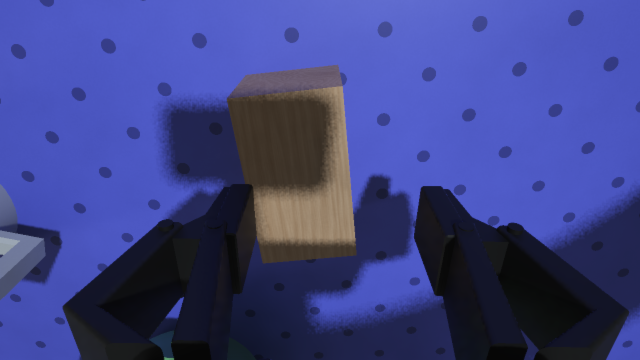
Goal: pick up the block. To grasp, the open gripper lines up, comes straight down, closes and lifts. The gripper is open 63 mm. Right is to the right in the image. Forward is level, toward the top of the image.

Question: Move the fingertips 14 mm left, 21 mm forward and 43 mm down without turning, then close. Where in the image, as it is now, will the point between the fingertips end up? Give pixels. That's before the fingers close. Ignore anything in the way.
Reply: (304, 124)

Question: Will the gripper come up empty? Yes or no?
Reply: No
